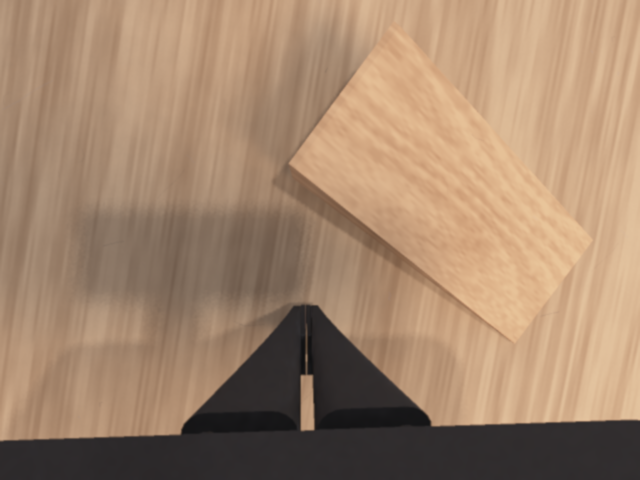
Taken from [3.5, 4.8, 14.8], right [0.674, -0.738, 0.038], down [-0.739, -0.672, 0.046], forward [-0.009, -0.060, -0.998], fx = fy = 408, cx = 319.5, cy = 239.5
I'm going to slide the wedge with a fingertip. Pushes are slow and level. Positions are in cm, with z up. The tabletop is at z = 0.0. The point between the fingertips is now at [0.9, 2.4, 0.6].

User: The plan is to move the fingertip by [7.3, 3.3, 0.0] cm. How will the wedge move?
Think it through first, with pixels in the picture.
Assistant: The push goes from [305, 322] to [378, 102].
In the picture, it goes mostly up.
The center of mass is at [421, 182]. Projected to the push's height, it's at [416, 184].
The push's line passes left of the center of mass.
Pushing up, left of the center of mass, turns it clockwise.
Answer: It slides, and turns clockwise by about 40° (seen from above).

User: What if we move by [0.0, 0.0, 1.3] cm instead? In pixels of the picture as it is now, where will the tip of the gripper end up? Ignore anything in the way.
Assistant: [306, 332]

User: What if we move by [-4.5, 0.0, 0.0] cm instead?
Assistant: [219, 417]
